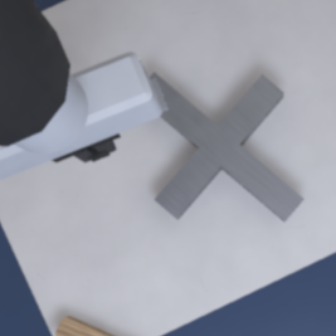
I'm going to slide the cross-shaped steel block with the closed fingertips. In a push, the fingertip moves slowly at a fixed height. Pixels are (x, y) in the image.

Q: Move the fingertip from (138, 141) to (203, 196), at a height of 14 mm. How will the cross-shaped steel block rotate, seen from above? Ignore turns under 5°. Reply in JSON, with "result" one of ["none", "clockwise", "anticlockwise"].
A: {"result": "anticlockwise"}
